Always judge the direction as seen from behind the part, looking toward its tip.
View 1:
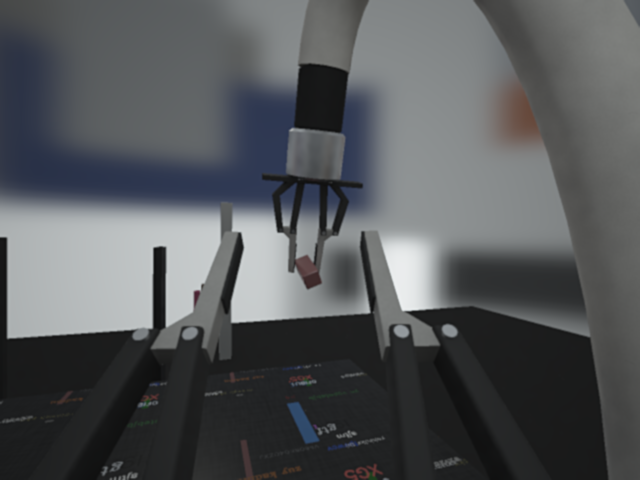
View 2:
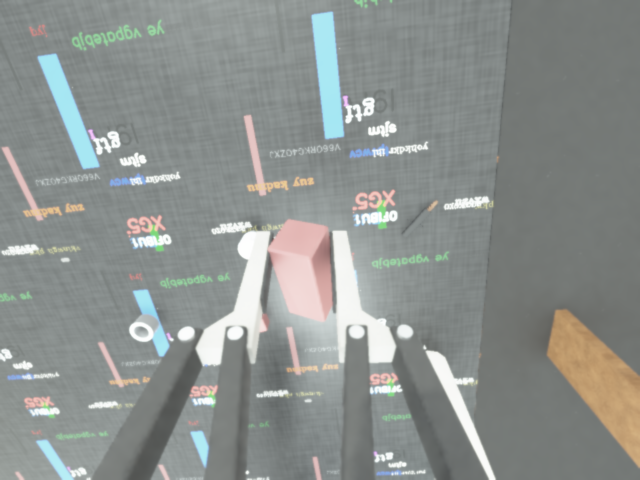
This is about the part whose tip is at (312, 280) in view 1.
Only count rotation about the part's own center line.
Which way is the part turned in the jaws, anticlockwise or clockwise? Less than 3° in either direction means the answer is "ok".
clockwise

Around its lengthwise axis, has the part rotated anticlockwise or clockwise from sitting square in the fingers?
clockwise
